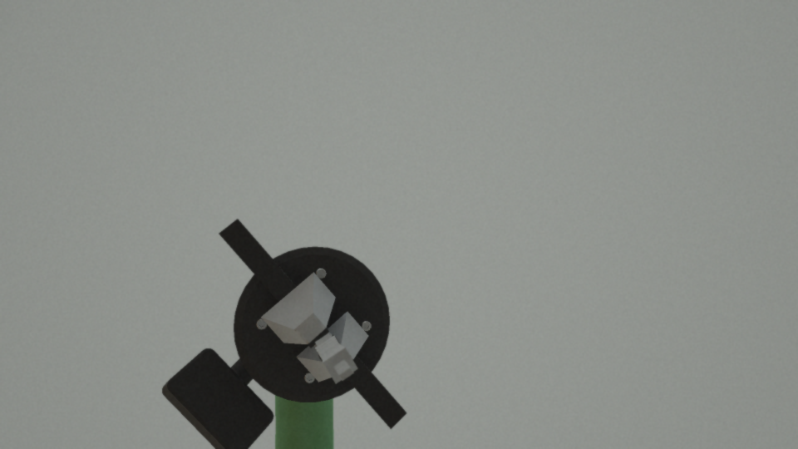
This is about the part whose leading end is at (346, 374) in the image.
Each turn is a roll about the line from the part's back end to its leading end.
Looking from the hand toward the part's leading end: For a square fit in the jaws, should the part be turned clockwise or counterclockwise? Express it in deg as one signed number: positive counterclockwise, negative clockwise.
-9.6

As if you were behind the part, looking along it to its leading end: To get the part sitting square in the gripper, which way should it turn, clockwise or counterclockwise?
clockwise

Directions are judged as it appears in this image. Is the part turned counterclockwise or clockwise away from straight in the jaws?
clockwise
